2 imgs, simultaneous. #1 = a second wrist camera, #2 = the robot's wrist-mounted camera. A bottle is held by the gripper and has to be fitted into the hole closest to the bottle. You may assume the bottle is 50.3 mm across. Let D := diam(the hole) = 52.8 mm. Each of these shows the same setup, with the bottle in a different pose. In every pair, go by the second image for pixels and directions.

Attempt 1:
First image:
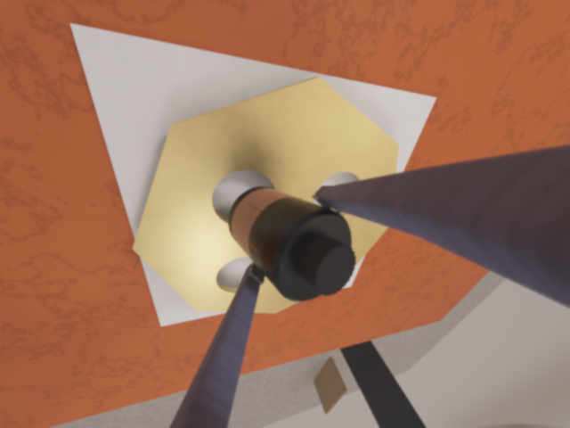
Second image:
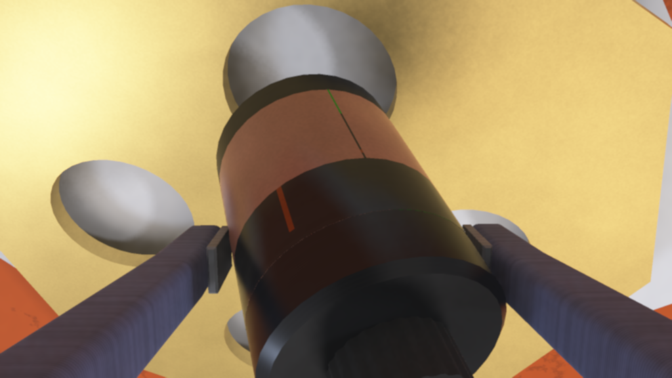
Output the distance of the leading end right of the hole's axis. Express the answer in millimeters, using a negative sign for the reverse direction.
1.9
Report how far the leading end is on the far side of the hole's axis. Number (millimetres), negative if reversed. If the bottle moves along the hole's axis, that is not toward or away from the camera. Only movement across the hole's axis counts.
9.3
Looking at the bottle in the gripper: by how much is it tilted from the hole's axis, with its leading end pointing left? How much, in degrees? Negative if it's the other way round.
18
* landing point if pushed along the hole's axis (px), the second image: [310, 118]

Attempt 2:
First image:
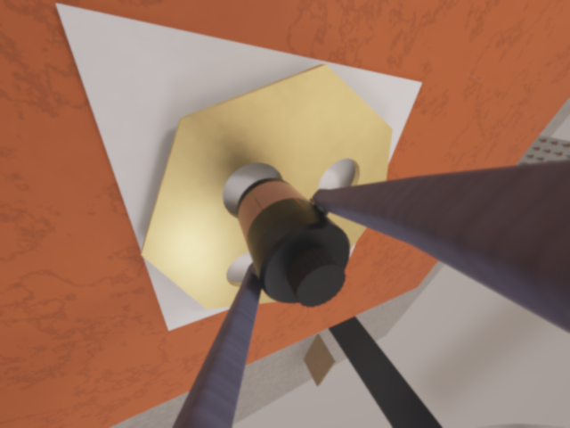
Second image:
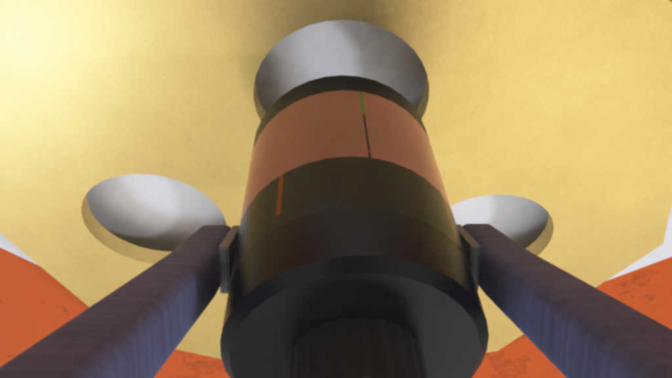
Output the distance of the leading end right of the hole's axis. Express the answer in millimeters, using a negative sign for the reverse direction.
-0.6
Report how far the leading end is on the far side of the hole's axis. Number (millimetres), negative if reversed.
6.9
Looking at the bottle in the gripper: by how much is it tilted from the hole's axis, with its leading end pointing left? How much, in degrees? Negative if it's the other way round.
1
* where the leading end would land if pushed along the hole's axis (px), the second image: [339, 117]
